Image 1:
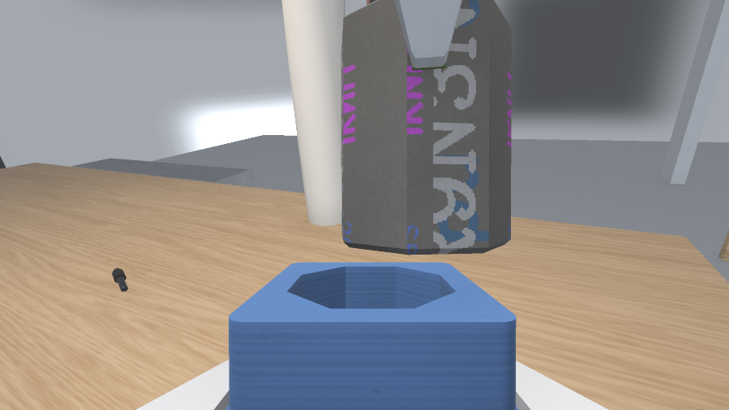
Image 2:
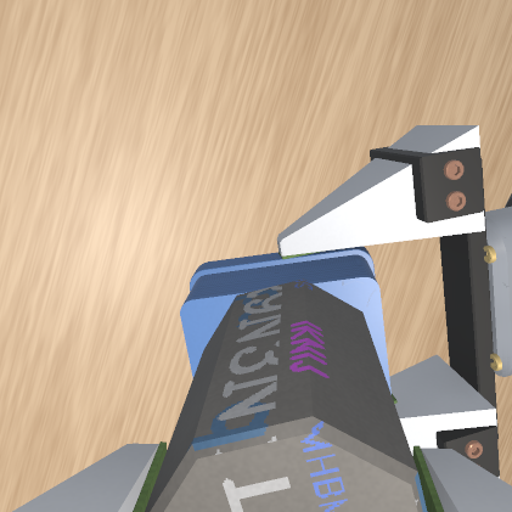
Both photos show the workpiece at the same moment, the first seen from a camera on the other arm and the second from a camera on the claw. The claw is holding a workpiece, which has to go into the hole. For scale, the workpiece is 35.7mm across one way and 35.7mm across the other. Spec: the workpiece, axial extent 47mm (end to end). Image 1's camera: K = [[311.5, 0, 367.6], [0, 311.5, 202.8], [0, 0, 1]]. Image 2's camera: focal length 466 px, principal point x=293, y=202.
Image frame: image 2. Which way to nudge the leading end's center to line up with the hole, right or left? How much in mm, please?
Right, 0.1 mm

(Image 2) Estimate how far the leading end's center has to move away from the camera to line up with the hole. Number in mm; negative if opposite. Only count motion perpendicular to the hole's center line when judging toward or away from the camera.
11.4

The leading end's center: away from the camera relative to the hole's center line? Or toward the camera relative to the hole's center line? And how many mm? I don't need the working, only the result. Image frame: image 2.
Toward, 11.4 mm

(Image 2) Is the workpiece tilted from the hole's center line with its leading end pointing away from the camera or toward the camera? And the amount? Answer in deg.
0°
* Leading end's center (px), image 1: x=419, y=241
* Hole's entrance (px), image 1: x=371, y=282
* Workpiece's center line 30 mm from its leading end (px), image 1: x=420, y=111
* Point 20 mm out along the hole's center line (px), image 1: x=371, y=197
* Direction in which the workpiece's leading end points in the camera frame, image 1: [0.00, 1.00, 0.01]
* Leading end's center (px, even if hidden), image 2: x=291, y=358
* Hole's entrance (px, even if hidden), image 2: x=291, y=379
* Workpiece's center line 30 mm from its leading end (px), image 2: x=290, y=457
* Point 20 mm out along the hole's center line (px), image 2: x=291, y=435
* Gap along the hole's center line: 9.8 mm
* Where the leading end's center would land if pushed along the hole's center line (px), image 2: x=291, y=337
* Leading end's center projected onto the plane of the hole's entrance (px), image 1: x=419, y=284
